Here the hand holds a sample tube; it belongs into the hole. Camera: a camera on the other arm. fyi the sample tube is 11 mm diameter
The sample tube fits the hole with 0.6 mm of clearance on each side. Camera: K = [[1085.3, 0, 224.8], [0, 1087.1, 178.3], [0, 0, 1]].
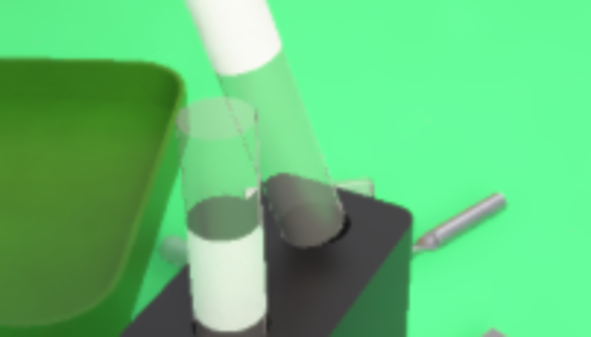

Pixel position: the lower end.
[314, 228]

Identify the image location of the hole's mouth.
[315, 223]

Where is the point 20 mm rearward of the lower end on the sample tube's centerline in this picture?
[276, 130]

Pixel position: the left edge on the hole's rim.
[280, 223]

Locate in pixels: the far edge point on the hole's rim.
[314, 202]

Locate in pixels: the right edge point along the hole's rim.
[350, 223]

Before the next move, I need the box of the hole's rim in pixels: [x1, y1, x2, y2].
[280, 202, 350, 245]

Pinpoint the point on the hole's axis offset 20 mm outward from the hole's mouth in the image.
[314, 125]

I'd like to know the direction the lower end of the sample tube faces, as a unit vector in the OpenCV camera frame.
[0.34, 0.80, 0.50]

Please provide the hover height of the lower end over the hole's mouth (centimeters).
0.29

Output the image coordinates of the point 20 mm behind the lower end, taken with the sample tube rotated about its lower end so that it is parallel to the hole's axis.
[313, 127]

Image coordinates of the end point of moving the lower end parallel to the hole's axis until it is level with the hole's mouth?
[314, 241]

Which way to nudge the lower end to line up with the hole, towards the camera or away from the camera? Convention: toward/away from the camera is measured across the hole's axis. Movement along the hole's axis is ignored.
away

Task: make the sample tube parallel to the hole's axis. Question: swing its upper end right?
yes

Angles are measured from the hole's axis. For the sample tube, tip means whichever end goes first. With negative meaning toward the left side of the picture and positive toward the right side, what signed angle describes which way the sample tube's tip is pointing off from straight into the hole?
+17.1°

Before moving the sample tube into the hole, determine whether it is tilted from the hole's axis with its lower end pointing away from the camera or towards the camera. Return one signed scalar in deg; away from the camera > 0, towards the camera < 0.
-1.9

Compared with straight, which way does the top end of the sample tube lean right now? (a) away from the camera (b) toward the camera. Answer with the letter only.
a
